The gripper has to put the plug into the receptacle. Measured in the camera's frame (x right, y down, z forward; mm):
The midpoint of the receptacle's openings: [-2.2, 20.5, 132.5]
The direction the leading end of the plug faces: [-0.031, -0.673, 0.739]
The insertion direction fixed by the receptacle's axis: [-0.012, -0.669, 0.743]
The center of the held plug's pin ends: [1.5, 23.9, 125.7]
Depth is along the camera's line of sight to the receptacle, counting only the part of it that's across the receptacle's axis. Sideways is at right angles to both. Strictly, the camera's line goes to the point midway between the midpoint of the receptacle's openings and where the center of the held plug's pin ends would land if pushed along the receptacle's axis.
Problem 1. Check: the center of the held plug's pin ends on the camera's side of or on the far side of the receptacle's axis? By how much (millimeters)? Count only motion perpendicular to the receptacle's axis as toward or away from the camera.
camera's side, 2.0 mm
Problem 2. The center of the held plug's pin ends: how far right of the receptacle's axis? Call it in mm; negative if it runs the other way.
3.6
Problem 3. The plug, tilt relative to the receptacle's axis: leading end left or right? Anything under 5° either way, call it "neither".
neither
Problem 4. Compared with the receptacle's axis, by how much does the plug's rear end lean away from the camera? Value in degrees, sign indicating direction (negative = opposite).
0
